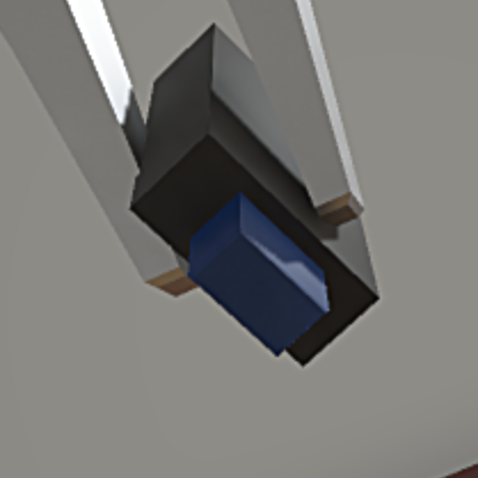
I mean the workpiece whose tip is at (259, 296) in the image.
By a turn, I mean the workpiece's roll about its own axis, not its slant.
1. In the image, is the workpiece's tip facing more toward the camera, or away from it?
toward

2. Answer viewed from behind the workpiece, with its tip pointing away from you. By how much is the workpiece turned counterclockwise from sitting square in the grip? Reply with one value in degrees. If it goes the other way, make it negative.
-20

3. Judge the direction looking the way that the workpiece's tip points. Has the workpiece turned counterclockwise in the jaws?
no
